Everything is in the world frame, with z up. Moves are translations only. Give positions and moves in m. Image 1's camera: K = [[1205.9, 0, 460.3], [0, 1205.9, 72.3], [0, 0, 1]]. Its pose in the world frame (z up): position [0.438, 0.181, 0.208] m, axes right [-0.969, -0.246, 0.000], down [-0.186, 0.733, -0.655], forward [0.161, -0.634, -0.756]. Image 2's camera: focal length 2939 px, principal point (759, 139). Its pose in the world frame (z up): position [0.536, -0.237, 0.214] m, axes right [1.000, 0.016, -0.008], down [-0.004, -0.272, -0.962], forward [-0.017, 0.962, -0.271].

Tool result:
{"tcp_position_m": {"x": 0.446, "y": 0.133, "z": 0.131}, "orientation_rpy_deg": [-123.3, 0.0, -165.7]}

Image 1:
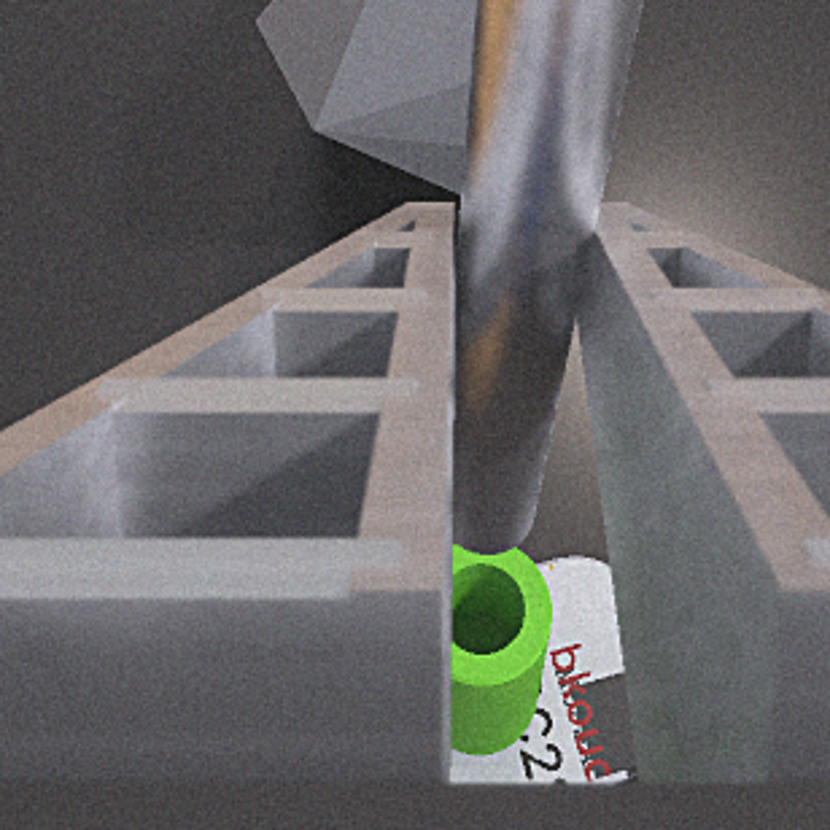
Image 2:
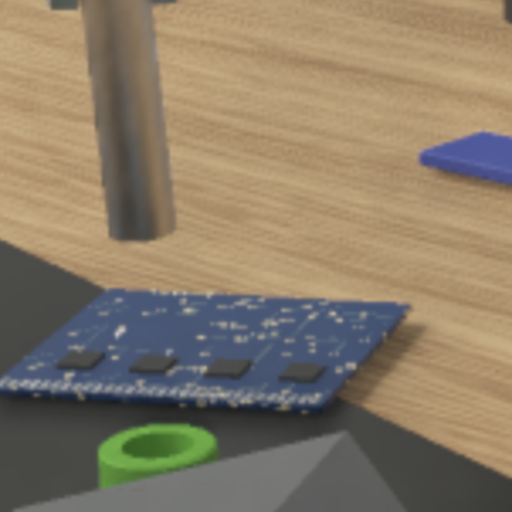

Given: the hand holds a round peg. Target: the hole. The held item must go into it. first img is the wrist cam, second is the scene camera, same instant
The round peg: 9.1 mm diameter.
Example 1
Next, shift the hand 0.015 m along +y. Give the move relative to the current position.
{"x": 0.000, "y": 0.015, "z": 0.000}
